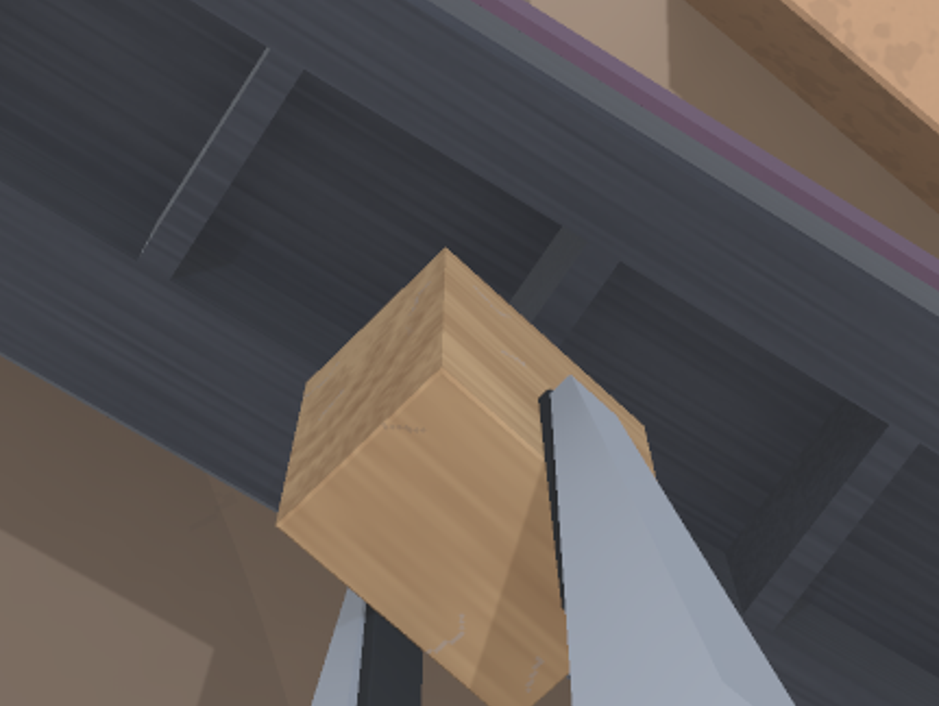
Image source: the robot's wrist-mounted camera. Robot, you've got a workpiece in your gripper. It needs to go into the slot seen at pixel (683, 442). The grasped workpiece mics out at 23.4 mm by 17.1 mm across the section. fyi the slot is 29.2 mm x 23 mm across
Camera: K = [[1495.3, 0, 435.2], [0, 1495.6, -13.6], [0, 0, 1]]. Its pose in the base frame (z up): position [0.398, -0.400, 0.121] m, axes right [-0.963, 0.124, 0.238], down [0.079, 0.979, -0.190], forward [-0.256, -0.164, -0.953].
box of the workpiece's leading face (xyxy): [306, 246, 643, 552]
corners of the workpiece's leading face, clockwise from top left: (306, 381), (445, 246), (643, 424), (503, 552)
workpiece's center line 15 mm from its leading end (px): (476, 500)
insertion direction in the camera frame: [0.01, -0.22, 0.98]
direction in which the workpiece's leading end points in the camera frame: [0.02, -0.22, 0.98]
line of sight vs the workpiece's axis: 28°
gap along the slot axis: 6.6 mm

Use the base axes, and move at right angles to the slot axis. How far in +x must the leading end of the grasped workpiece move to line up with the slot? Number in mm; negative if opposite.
-18.0

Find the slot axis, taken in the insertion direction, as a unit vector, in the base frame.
[-0.28, -0.37, -0.89]

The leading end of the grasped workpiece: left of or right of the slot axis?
left

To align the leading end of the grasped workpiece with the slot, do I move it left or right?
right

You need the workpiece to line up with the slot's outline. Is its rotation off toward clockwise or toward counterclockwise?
It's off toward clockwise.

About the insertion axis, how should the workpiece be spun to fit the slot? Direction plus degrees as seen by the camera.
CCW 11°

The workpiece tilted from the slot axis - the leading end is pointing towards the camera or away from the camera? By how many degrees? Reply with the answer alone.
0°

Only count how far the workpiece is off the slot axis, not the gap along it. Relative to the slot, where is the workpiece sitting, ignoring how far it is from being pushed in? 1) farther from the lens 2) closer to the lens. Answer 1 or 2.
2

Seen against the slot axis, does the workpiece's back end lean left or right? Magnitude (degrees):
0°

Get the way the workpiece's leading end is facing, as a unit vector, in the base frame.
[-0.29, -0.37, -0.88]
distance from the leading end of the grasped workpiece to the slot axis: 20.3 mm
